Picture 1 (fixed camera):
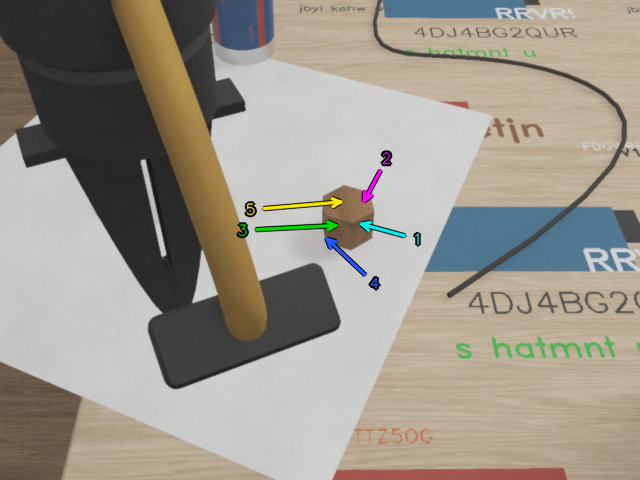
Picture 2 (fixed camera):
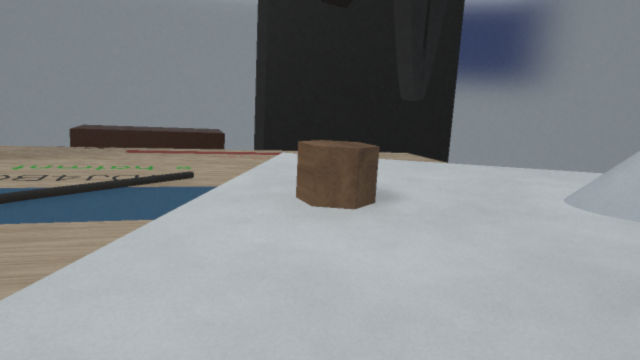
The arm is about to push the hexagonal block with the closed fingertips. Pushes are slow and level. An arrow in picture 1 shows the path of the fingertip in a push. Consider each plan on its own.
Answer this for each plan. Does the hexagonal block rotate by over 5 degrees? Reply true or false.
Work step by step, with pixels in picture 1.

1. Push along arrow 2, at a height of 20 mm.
Center of mass: (347, 217)
Path: (380, 171) to (364, 200)
Looking along the push, its line passes 7 mm left of the center of mass.
Pushing on the left turns it clockwise.
Answer: true

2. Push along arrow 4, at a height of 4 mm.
Center of mass: (347, 217)
Path: (364, 274) to (327, 239)
Looking along the push, its line passes 18 mm left of the center of mass.
Pushing on the left turns it clockwise.
Answer: true
